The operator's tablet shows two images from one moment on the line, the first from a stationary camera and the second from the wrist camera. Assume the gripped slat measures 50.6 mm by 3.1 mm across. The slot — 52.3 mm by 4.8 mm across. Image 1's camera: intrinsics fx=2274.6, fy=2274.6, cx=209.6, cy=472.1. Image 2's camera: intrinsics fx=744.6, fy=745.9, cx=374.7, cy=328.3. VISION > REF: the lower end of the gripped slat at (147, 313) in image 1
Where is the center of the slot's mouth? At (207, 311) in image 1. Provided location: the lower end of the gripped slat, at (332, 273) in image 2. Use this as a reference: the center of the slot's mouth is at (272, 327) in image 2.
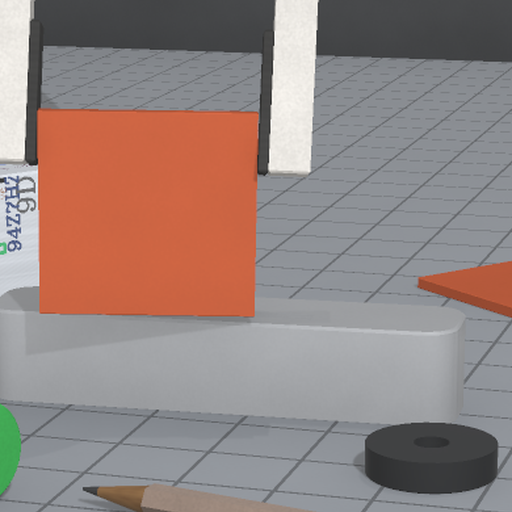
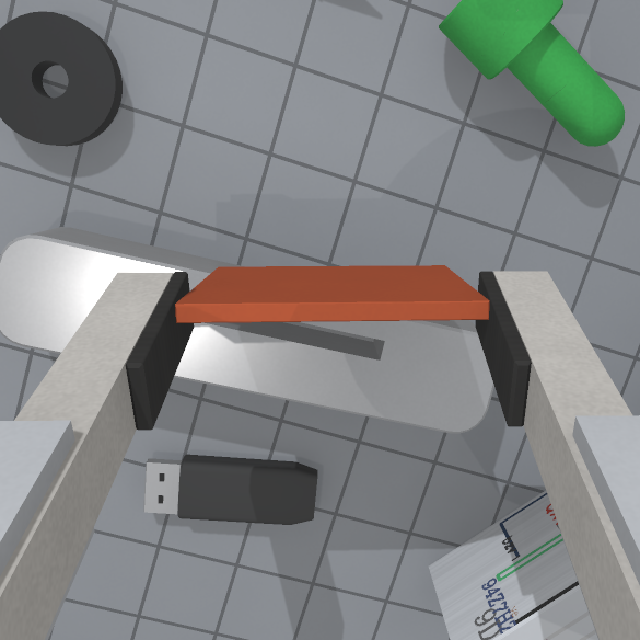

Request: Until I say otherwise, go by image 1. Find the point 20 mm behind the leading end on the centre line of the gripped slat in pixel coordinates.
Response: (147, 230)
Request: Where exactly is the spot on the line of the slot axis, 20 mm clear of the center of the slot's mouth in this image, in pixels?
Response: (206, 230)
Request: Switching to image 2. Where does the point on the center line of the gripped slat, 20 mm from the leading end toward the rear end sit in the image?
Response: (333, 286)
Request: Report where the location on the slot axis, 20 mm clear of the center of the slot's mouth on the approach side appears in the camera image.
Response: (267, 347)
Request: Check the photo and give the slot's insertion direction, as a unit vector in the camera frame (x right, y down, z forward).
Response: [-0.08, -0.21, 0.97]
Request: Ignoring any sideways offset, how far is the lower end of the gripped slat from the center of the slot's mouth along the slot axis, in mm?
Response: 2.9 mm
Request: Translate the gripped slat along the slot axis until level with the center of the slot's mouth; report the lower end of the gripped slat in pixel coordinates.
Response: (332, 271)
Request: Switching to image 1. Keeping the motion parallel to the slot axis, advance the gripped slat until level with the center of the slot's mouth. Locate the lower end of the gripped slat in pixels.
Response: (147, 325)
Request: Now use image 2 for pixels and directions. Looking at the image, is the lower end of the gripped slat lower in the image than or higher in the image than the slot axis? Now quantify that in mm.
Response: 12.7 mm higher
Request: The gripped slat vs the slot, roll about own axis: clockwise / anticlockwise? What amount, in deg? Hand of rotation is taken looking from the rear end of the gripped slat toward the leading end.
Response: 13 degrees anticlockwise
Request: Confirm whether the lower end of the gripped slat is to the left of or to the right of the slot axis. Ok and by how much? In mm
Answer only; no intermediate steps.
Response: 14.0 mm right
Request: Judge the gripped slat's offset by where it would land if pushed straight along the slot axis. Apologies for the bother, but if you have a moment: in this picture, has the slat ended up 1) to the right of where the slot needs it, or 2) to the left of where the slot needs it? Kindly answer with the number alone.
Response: 1
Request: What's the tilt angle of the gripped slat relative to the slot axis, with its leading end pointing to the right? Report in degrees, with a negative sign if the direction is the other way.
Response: +1
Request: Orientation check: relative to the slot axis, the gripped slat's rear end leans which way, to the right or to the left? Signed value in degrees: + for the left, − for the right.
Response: +1
